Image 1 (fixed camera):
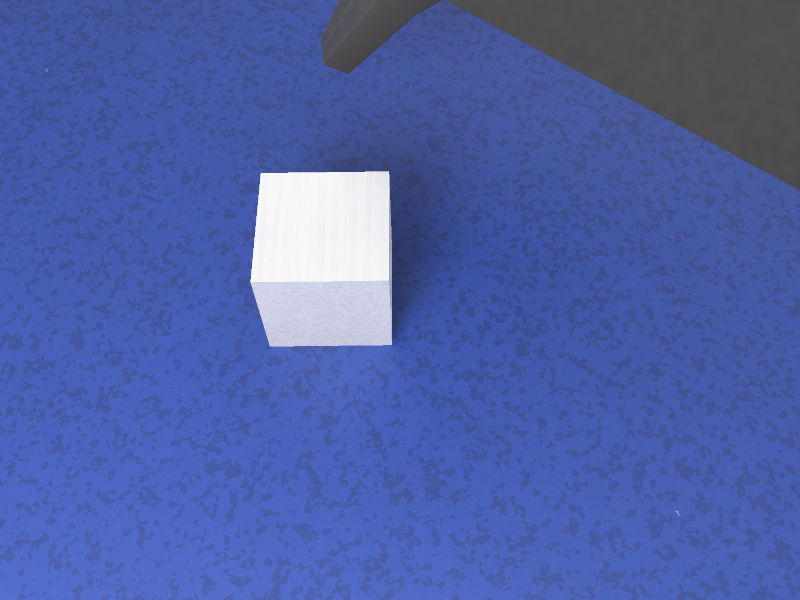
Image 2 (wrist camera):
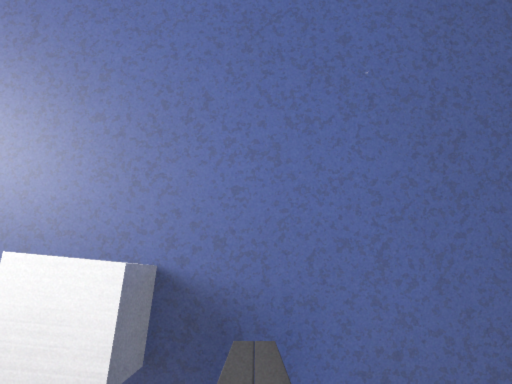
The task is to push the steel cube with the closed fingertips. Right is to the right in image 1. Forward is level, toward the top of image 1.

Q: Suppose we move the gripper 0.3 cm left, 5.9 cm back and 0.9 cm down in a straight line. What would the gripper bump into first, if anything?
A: The steel cube
